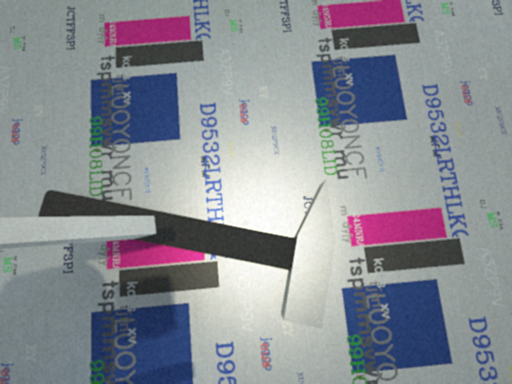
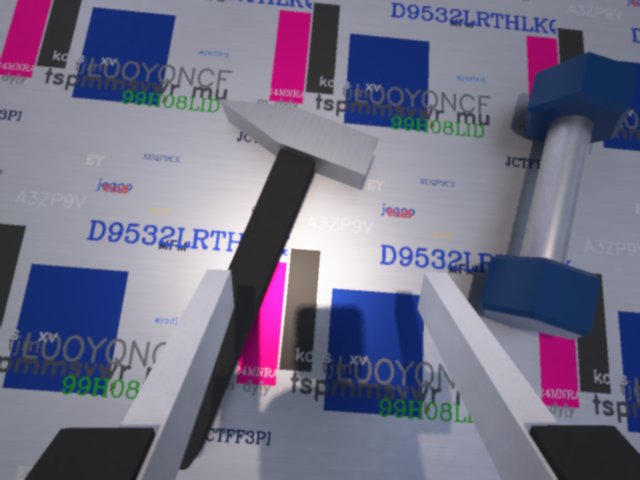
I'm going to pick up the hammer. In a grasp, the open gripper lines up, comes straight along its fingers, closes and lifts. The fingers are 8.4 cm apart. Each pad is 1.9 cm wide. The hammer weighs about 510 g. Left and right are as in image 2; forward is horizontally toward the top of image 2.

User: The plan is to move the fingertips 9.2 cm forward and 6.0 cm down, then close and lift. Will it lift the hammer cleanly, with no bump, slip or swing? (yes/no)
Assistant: yes
